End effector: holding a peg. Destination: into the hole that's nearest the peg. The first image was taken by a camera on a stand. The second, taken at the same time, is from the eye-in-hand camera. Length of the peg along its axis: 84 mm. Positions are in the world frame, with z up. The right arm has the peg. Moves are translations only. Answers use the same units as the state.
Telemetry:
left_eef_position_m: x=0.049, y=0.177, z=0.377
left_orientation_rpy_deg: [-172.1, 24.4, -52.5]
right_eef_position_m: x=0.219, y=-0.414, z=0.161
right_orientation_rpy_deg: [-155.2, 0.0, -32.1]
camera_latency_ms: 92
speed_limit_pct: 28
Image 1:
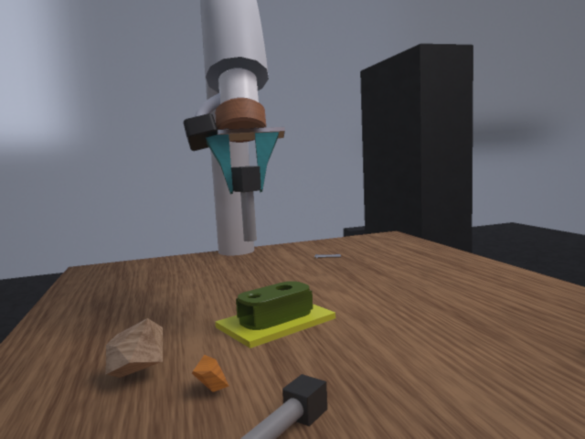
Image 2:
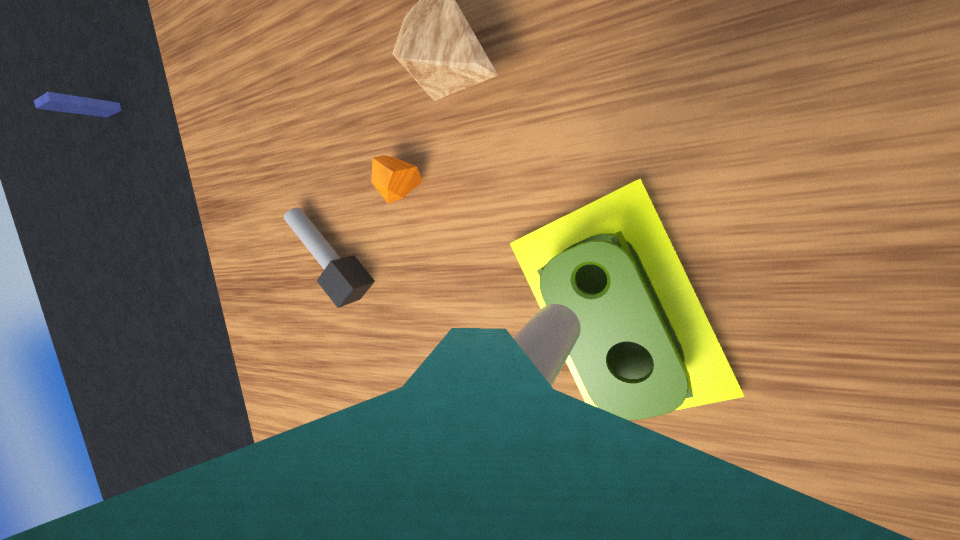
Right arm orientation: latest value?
[-155.2, 0.0, -32.1]
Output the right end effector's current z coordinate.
0.161 m
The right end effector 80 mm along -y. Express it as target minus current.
x=0.000, y=-0.080, z=0.000
